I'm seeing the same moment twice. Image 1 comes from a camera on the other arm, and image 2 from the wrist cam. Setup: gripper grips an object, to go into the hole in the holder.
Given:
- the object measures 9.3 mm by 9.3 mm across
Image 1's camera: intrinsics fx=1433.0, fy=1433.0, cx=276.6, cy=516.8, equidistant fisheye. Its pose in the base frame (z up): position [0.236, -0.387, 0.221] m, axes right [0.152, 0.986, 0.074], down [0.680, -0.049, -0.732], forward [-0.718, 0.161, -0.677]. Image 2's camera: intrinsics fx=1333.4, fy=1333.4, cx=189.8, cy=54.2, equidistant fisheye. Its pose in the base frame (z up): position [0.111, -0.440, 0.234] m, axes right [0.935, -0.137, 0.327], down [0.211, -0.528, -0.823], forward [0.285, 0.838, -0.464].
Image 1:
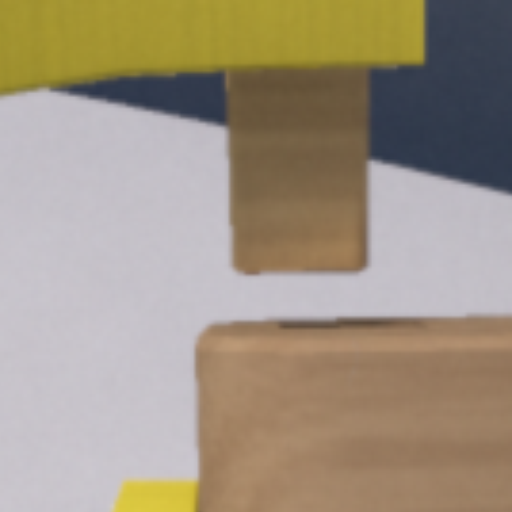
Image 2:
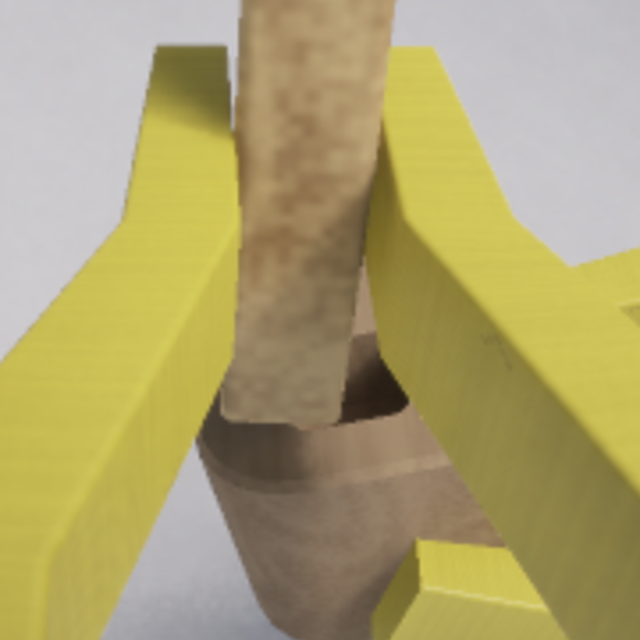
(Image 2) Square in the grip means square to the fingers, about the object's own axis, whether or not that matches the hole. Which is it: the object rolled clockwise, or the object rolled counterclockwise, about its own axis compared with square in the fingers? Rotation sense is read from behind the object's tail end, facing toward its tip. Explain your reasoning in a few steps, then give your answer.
Across its tip, its midline runs from (221, 378) to (339, 383)
Square in the fingers, that would run from (221, 381) to (338, 380)
So it's rolled about 4° clockwise
So: clockwise
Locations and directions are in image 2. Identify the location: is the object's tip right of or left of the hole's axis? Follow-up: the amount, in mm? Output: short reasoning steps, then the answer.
Tip at (280, 381), hole at (346, 379)
Gap along the axis ≈ 4.6 mm
Pushed straight in, it lands at (291, 417)
Its miss has a component of 63.3 px left
Scale that way ≈ 12.19 px/mm
Offset = 63.3 / 12.19 = 5.2 mm
So: 5.2 mm left
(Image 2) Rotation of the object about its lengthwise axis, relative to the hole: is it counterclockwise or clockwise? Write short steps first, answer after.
Across its tip, its midline runs from (221, 378) to (339, 383)
Matched to the hole, that would run from (221, 381) to (338, 380)
So it's rolled about 4° clockwise
So: clockwise
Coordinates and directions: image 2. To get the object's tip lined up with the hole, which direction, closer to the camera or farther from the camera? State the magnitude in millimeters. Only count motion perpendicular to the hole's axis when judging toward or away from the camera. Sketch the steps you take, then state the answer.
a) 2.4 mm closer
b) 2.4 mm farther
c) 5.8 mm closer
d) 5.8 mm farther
Image 2: tip at (280, 381), hole at (346, 379)
Image 1: tip at (300, 257), hole at (350, 324)
Let g be the gap along the axis, d the offset away from image 2's camera, and s the offset to the right in image 2
s ≈ -5.2 mm
In image 2 it looks 1.1 mm out along the axis: 0.67 g + 0.75 d + 0.03 s = 1.1
In image 1 it looks 4.8 mm out along the axis: 1.0 g + 0.01 d - 0.04 s = 4.8
Solving: g = 4.6 mm, d = -2.4 mm
So: b
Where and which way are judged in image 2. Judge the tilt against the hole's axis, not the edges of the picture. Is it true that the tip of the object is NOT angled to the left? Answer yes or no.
no
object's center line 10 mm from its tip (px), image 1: (298, 117)
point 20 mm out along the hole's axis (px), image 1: (344, 29)
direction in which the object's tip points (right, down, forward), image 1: [0.02, 0.91, 0.42]
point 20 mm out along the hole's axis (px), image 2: (301, 202)
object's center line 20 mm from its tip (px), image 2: (298, 189)
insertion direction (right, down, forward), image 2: [0.24, 0.80, 0.54]
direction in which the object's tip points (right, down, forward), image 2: [-0.02, 0.82, 0.57]
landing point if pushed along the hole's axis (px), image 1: (301, 322)
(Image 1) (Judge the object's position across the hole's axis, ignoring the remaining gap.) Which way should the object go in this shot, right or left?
It should go right.
